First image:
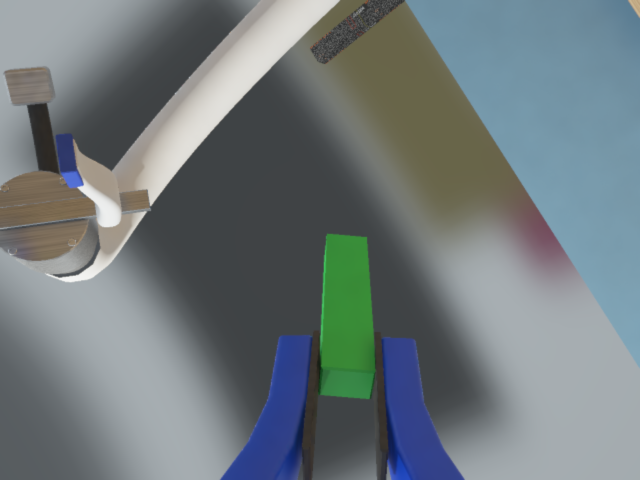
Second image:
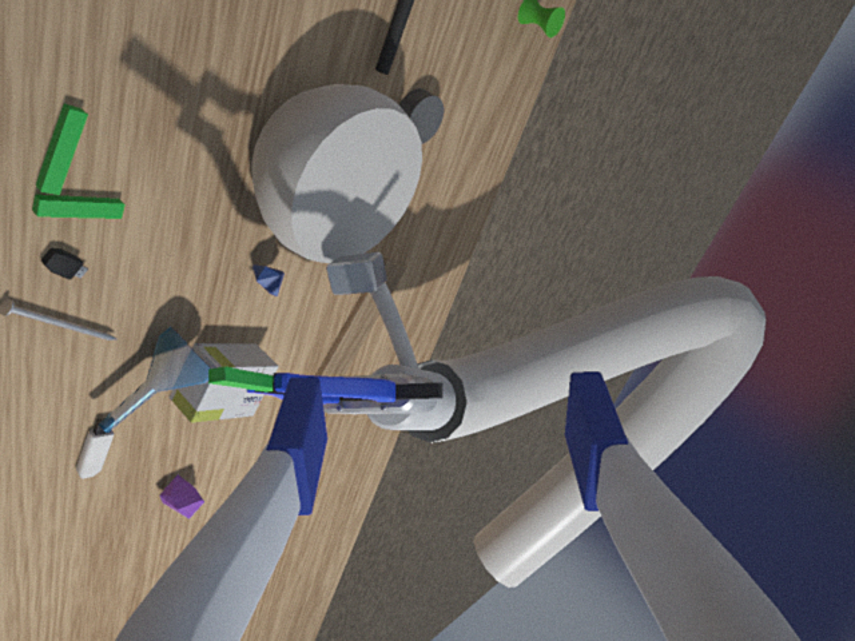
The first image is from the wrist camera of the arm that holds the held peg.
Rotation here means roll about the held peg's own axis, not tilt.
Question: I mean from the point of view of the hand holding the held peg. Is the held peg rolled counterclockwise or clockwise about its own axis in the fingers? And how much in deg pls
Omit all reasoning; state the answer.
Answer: 5° clockwise

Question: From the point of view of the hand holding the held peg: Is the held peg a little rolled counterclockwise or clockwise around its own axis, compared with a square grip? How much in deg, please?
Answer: 5° clockwise

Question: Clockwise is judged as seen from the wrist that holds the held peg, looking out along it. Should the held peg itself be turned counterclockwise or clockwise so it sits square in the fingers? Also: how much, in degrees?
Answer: 5° counterclockwise
